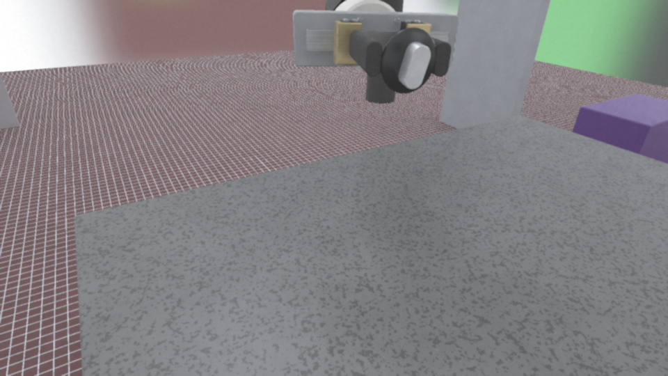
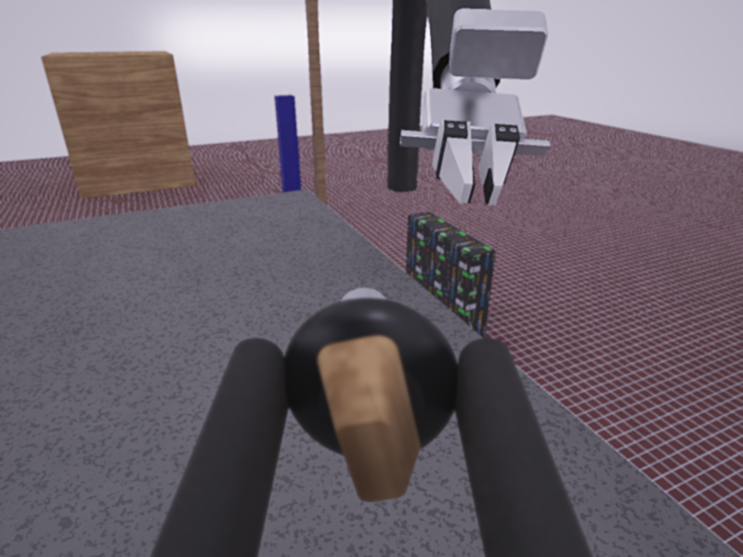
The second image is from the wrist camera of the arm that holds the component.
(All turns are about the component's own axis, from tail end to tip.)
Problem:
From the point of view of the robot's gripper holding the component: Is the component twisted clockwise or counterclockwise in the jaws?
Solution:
Counterclockwise
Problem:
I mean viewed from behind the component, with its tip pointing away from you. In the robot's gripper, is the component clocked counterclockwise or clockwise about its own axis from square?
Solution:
Counterclockwise
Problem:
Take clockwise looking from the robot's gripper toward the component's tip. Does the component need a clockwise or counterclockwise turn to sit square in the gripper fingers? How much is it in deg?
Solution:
12 degrees clockwise
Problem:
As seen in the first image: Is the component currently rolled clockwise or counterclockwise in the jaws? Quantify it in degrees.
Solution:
12 degrees clockwise
